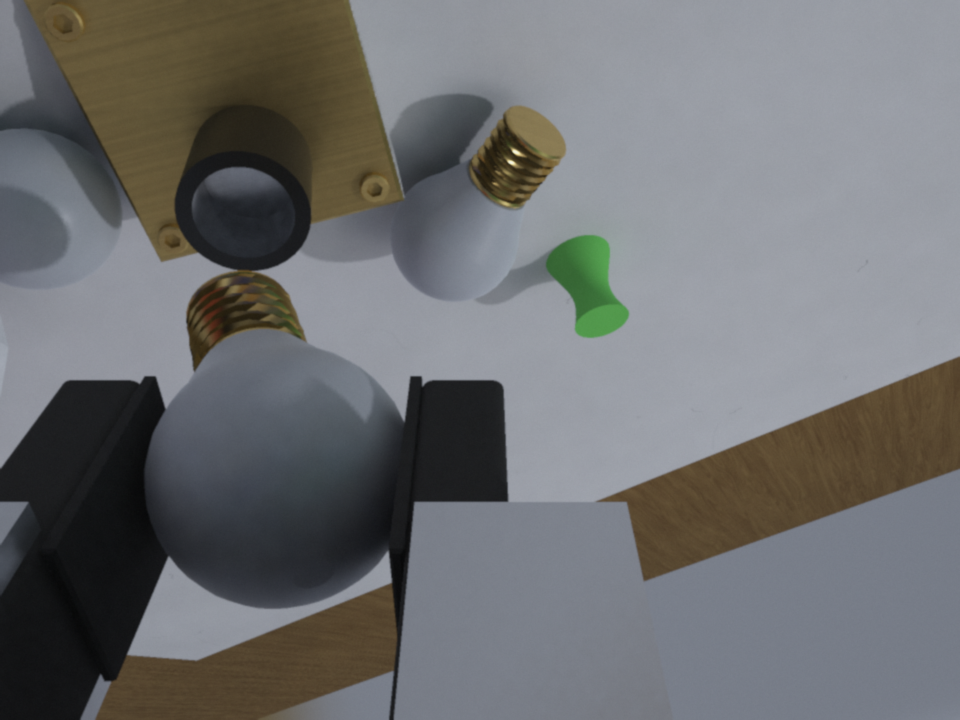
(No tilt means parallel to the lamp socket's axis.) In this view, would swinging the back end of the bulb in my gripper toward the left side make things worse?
No
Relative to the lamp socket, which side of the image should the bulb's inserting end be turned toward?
Right
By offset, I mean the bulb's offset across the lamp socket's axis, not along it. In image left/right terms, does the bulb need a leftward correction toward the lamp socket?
Yes
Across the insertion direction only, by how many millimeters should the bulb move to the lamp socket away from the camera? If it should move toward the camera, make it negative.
-4.1 mm
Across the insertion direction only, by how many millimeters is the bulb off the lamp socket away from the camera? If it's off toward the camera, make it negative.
+4.1 mm
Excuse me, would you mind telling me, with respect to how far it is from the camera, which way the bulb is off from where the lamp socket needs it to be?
Too far from the camera
